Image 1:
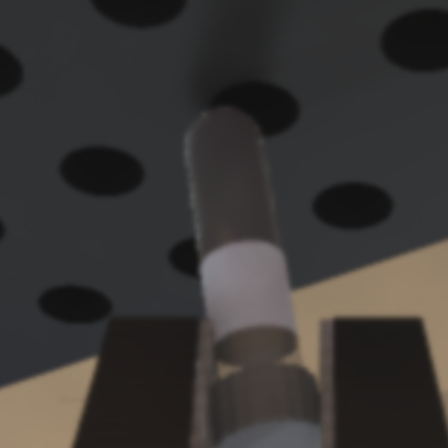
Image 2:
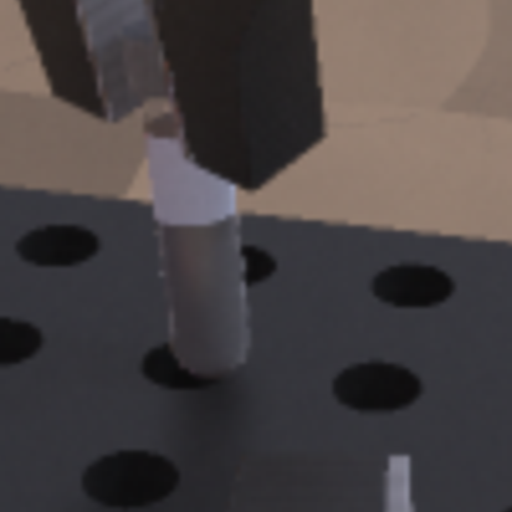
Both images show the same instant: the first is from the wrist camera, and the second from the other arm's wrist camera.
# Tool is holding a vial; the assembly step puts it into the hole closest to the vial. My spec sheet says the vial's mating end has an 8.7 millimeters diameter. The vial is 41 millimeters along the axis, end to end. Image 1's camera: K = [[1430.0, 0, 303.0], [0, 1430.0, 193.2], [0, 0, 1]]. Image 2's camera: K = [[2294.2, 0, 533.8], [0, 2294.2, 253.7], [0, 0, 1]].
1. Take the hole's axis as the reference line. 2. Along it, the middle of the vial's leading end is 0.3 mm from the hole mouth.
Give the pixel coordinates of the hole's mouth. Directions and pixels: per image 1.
(255, 110)
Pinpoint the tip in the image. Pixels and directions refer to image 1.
(219, 115)
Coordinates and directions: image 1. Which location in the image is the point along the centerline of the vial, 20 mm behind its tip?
(243, 266)
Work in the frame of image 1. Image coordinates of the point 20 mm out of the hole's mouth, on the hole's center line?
(251, 258)
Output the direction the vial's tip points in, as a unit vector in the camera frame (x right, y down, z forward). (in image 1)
[-0.16, -0.82, 0.55]
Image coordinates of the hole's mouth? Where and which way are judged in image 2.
(185, 364)
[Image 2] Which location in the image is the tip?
(215, 374)
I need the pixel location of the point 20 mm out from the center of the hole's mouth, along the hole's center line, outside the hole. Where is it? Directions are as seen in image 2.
(180, 210)
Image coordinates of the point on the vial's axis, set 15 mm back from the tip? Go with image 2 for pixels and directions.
(200, 250)
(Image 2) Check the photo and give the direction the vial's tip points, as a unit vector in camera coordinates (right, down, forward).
[0.05, 0.92, 0.40]
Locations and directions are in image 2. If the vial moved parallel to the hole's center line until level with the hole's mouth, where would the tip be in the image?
(215, 376)
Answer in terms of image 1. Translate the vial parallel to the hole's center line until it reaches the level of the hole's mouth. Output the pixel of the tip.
(219, 113)
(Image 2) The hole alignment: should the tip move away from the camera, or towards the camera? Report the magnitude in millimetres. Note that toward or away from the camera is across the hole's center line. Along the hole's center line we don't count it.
2.6 mm away
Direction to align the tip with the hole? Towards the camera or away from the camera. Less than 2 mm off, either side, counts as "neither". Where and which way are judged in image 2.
Away
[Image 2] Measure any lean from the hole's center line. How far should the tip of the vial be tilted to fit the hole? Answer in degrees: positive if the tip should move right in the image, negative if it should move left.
-4°
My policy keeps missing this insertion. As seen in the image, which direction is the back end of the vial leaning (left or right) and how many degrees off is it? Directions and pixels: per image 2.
Left, 4 degrees
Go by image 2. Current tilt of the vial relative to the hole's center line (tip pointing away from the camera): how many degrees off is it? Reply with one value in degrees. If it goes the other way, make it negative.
-8
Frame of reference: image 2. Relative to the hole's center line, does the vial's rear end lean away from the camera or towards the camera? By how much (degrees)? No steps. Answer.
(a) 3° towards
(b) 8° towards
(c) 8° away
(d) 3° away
c
